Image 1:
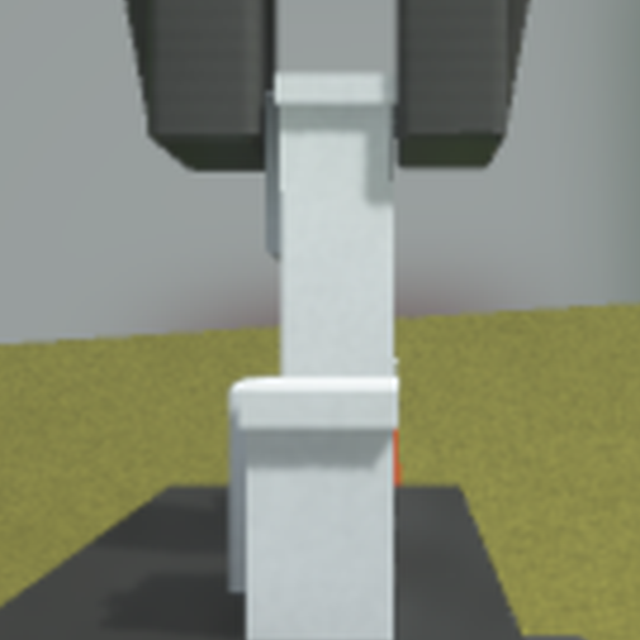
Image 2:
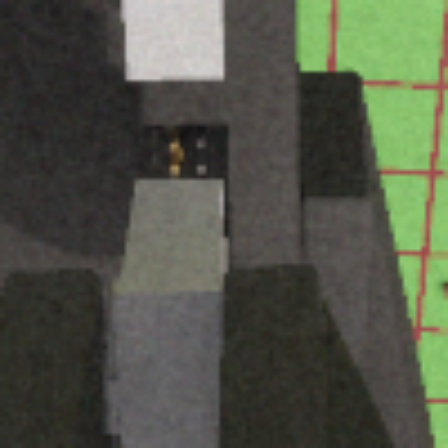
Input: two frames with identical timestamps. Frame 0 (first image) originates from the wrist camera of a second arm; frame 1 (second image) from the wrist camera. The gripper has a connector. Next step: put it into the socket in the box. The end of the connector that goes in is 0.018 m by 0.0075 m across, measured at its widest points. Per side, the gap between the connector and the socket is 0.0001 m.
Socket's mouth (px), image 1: (342, 545)
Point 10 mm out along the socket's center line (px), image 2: (185, 263)
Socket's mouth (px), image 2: (189, 212)
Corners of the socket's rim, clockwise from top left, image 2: (144, 125), (227, 123), (232, 295), (152, 297)
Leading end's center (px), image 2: (183, 270)
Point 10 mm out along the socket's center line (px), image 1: (342, 407)
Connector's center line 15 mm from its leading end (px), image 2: (176, 361)
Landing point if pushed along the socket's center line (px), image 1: (341, 544)
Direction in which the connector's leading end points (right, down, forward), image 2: [-0.01, -0.35, 0.94]
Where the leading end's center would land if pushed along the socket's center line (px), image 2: (188, 212)
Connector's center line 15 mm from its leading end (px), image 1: (340, 182)
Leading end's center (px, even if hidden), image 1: (341, 390)
